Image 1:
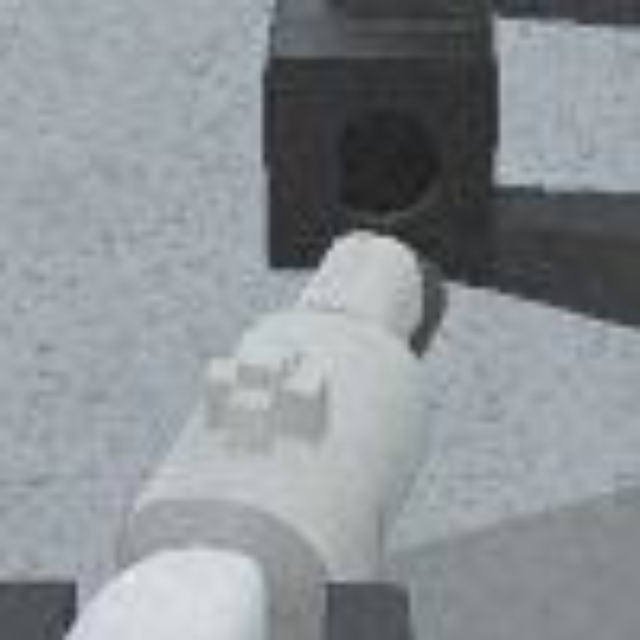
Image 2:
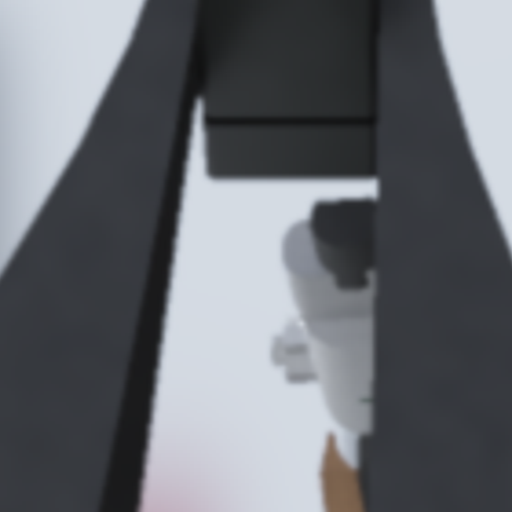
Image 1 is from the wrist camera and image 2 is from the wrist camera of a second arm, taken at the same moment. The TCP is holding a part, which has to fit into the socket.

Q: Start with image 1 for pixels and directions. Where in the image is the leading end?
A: (397, 289)

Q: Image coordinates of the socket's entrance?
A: (380, 167)

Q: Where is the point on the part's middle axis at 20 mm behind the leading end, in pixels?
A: (311, 441)

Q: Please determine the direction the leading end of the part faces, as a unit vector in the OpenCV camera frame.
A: [0.26, -0.44, 0.86]

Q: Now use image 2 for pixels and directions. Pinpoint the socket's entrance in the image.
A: (297, 122)

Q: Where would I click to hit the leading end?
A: (344, 215)

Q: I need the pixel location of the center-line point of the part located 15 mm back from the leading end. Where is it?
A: (359, 286)

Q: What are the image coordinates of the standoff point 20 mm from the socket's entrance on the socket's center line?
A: (303, 266)

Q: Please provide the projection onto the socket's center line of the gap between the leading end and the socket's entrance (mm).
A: 11

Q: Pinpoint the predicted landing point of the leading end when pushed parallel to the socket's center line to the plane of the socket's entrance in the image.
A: (342, 130)

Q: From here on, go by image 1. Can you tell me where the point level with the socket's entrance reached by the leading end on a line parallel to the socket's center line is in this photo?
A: (398, 224)

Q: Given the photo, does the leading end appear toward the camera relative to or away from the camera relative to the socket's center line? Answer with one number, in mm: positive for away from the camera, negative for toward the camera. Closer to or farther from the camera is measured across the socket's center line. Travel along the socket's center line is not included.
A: 5

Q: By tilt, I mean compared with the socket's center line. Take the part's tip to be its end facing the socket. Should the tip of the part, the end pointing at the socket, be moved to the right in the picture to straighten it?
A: No

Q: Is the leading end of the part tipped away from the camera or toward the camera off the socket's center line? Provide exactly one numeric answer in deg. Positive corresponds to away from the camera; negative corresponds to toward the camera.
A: -6

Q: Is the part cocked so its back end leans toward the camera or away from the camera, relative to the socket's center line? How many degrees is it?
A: 6° away

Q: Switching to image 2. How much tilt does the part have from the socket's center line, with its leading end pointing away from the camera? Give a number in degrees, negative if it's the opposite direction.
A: -16
